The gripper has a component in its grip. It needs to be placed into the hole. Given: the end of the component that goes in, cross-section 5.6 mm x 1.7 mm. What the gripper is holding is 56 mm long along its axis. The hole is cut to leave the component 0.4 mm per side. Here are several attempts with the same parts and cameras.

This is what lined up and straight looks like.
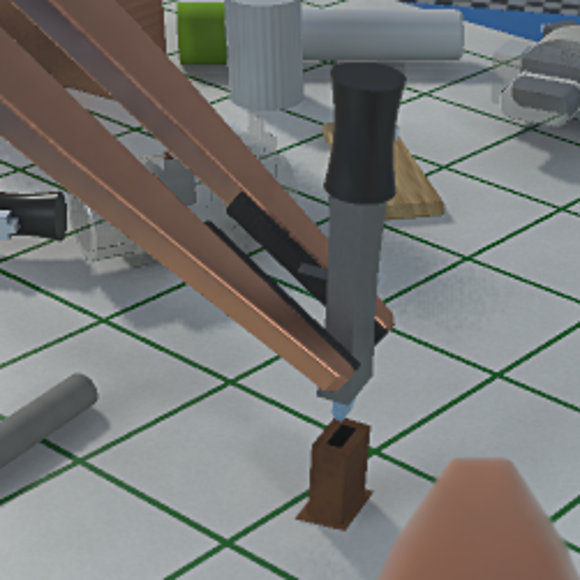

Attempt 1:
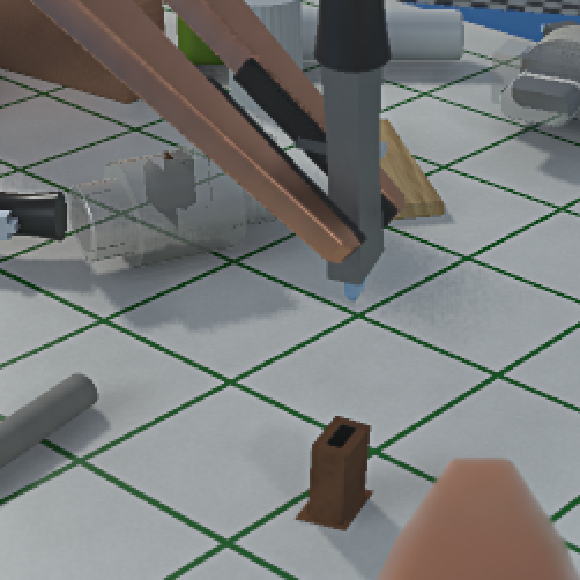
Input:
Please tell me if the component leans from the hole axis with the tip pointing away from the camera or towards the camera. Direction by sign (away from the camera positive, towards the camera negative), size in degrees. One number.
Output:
+6.3

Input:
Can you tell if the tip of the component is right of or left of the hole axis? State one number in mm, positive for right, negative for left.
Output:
+1

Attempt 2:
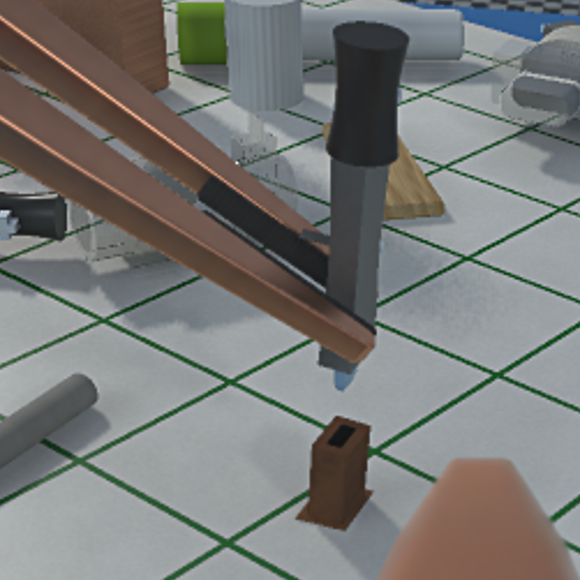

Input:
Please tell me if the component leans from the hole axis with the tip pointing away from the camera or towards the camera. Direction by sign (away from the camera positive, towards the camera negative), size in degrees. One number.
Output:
-0.2

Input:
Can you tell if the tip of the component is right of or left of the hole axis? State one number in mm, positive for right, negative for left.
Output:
0

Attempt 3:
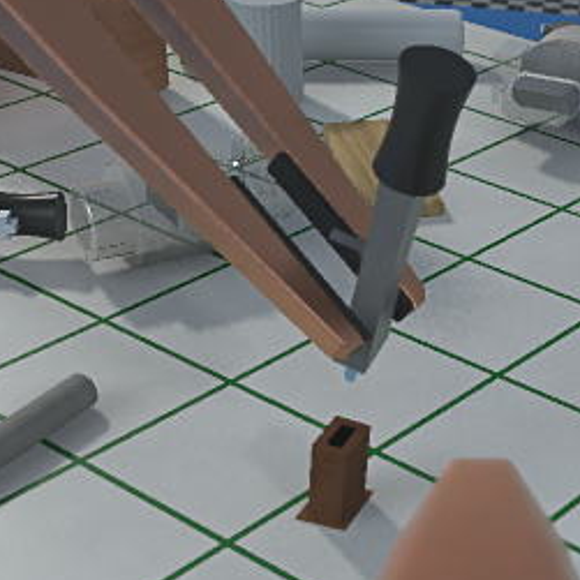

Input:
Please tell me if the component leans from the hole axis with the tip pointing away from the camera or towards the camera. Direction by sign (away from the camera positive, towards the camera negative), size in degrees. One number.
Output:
+11.3

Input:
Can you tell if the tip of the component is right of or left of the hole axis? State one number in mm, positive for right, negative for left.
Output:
+1

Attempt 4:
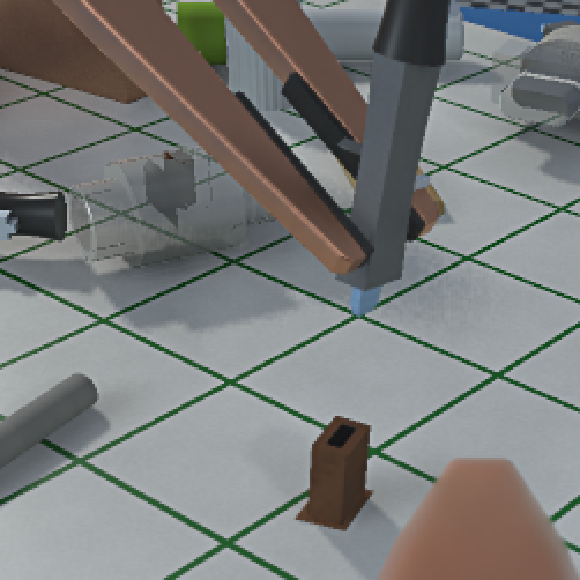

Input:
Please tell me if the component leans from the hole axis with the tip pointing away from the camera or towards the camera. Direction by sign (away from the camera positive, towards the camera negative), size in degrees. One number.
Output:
-7.9

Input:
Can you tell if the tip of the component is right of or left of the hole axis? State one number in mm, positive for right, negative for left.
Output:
+2

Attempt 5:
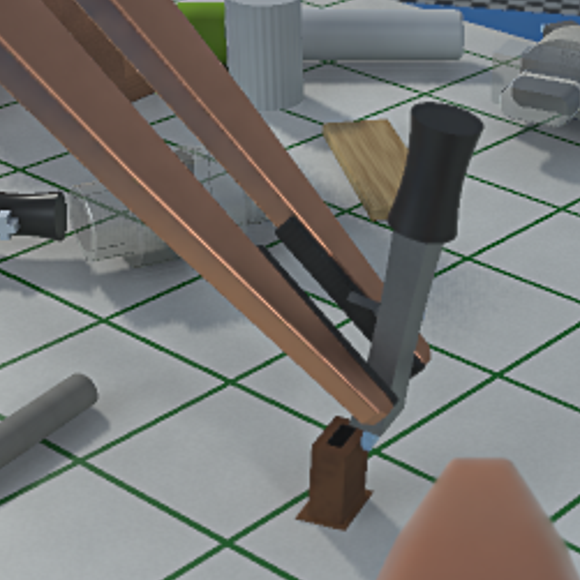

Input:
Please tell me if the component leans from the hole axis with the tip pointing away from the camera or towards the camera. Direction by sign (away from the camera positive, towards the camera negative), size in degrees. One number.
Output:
-0.5

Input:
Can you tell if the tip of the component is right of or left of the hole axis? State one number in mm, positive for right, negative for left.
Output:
+5

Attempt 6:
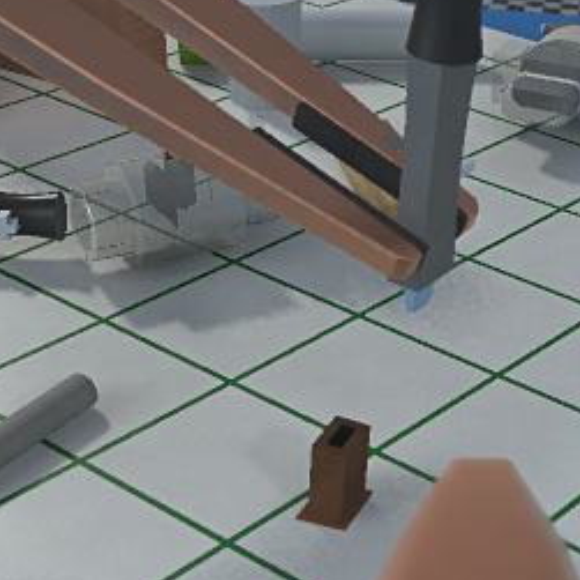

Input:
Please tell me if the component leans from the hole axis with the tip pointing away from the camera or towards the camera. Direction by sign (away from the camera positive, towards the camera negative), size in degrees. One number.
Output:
0.0

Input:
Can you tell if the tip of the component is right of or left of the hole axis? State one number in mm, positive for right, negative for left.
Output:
+10

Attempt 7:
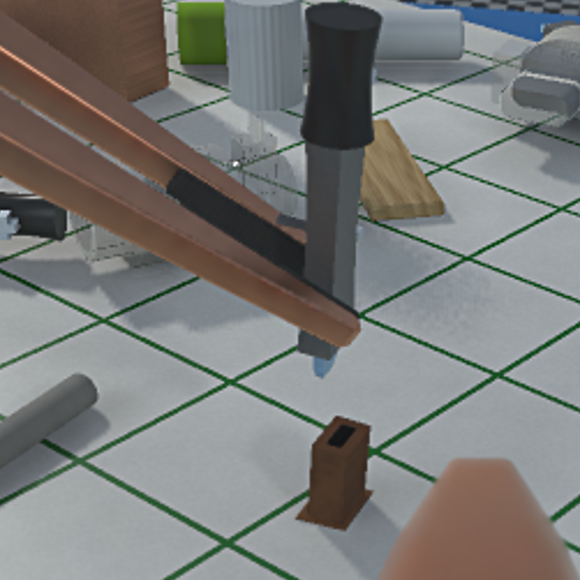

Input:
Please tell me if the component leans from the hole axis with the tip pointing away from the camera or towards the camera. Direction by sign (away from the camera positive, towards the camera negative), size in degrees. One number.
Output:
-0.1

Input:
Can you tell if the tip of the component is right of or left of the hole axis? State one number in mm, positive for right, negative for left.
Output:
-3
